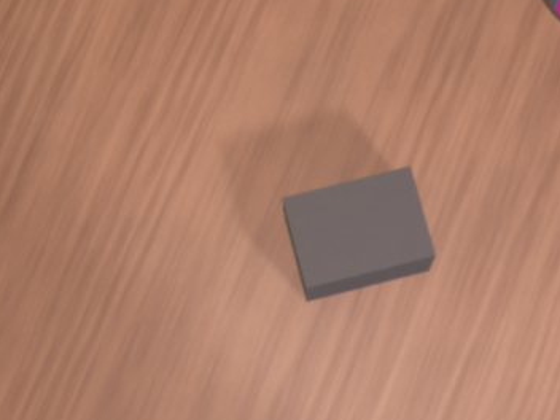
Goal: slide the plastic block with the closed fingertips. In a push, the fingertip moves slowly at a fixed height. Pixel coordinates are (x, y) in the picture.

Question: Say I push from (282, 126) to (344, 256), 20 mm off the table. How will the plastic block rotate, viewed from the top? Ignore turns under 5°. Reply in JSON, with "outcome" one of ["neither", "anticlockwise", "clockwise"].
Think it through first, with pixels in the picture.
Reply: In the picture, it goes mostly down.
The center of mass is at (357, 235). Projected to the push's height, it's at (358, 230).
The push's line passes left of the center of mass.
Pushing down, left of the center of mass, turns it counterclockwise.
Answer: {"outcome": "anticlockwise"}
